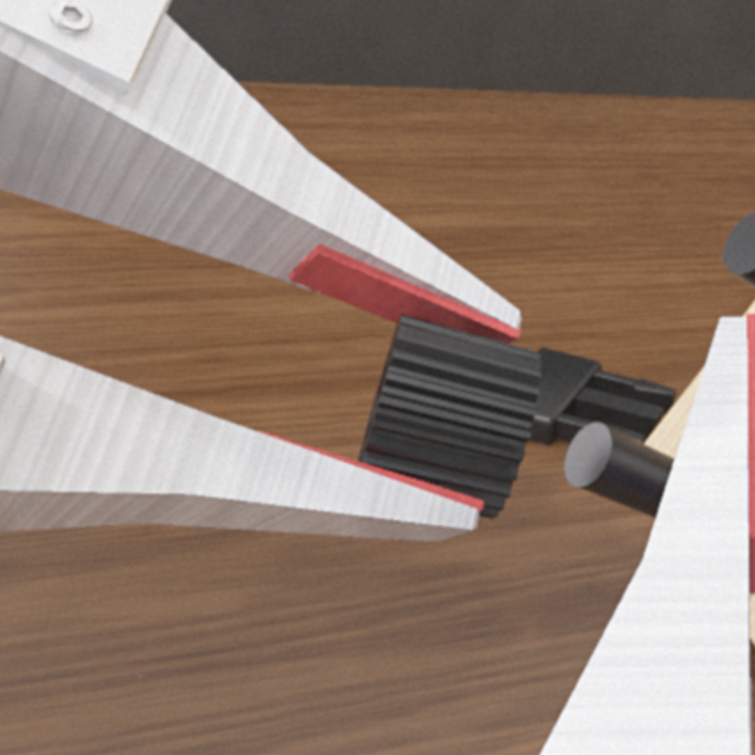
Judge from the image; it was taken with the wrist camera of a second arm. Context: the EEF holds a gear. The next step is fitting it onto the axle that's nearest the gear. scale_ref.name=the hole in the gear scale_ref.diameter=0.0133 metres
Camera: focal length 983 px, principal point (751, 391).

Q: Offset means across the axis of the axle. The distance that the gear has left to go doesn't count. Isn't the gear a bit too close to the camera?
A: Yes
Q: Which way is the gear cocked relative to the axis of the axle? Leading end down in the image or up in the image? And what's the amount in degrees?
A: up, 9°
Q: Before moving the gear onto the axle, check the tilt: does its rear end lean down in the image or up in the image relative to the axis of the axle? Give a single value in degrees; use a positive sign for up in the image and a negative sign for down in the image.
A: -9
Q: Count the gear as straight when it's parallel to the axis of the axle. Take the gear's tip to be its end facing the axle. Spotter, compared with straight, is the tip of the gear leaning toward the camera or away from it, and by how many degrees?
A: Toward the camera, 23°
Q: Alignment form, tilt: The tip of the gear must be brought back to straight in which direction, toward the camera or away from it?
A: The tip must be brought back 23° away from the camera.
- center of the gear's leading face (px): (514, 434)
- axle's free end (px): (587, 454)
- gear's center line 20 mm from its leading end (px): (396, 405)
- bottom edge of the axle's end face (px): (573, 485)
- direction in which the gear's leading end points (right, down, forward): [0.89, 0.26, 0.37]
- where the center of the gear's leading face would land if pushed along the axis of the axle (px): (587, 465)
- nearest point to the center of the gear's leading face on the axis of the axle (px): (515, 423)
